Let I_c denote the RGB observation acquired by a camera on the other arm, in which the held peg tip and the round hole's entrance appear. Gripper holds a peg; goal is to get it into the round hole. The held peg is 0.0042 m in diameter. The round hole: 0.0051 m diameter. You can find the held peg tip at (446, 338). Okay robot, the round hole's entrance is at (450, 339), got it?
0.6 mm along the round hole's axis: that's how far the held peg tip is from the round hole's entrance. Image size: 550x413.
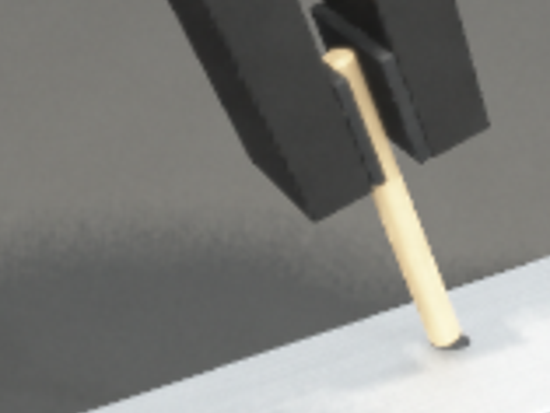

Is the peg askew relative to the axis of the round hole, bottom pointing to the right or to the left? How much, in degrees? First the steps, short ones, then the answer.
Bottom at (446, 338)
30 mm back along its center line: (370, 145)
If it were straight, that would be at (440, 120)
The difference has a component of 70.1 px to the left
At about 8.4 px/mm, that's 70.1 / 8.4 = 8.3 mm
Its tail end leans asin(8.3 / 30) = 16° that way, so its bottom points to the right
Answer: right, 16 degrees

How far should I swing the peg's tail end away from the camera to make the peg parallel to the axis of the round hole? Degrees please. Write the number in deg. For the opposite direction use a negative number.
8

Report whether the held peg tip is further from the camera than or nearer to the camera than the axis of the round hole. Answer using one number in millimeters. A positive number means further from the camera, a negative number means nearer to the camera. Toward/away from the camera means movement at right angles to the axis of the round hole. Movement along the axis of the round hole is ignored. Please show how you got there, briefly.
Bottom at (446, 338), round hole at (450, 339)
Gap along the axis ≈ 0.6 mm
Pushed straight in, it lands at (446, 342)
Its miss has a component of 3.5 px nearer to the camera
Scale that way ≈ 3.8 px/mm
Offset = 3.5 / 3.8 = 0.9 mm
Answer: -0.9

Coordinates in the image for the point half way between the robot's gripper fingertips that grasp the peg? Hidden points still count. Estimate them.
(367, 143)

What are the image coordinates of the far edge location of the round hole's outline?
(450, 329)

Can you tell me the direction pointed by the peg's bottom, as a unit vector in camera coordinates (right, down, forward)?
[0.29, 0.74, 0.60]

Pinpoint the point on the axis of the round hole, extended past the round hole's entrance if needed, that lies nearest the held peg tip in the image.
(450, 335)

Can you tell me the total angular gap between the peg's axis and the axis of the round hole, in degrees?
18 degrees
